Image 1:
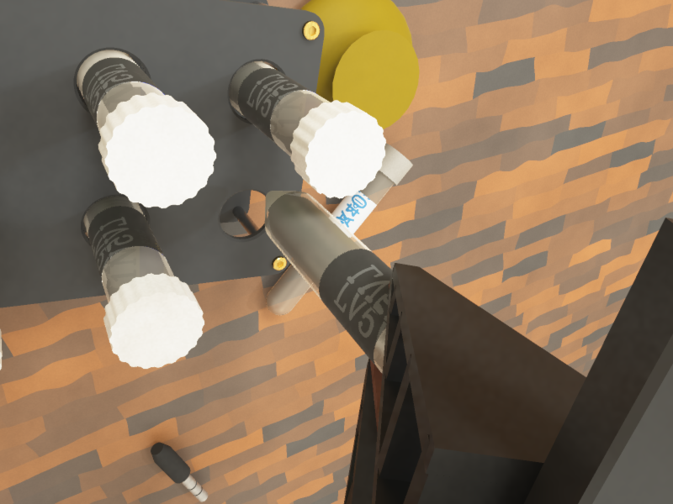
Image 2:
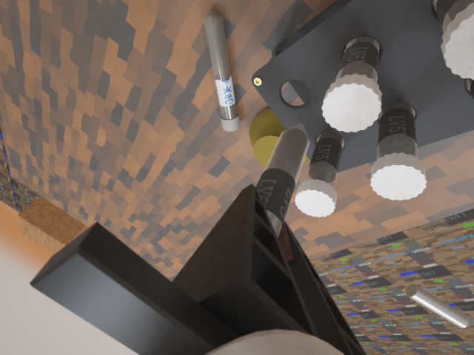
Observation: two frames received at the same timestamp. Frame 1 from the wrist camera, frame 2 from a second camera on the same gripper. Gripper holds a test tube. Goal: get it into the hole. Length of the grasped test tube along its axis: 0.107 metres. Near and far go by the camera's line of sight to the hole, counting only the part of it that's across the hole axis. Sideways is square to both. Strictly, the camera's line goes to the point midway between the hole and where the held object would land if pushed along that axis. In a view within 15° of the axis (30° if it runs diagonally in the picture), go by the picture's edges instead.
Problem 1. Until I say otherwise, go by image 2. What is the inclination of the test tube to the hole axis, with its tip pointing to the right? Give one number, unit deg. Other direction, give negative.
0.0
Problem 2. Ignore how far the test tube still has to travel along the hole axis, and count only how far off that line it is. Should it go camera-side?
Yes.
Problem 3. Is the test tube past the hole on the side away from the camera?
Yes
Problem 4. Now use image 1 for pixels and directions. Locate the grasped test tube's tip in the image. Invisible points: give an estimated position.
(271, 197)
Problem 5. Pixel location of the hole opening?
(246, 216)
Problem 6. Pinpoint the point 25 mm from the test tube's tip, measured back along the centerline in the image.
(304, 231)
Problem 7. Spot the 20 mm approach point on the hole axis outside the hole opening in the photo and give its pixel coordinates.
(267, 241)
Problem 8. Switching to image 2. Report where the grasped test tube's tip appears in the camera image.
(300, 126)
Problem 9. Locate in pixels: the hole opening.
(294, 94)
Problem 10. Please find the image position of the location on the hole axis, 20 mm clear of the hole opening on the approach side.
(287, 109)
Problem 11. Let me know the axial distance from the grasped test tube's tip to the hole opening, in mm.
17
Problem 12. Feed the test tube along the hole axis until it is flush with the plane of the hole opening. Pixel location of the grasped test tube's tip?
(305, 112)
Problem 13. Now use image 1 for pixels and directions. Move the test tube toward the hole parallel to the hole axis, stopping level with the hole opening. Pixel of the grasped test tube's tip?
(253, 177)
